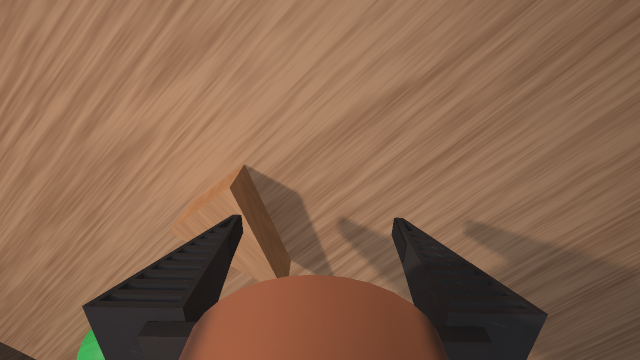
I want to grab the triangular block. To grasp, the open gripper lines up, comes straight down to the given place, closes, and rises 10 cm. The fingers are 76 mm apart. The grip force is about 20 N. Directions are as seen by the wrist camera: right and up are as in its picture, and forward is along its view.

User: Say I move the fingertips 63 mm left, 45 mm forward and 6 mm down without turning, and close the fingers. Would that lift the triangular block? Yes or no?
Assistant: Yes
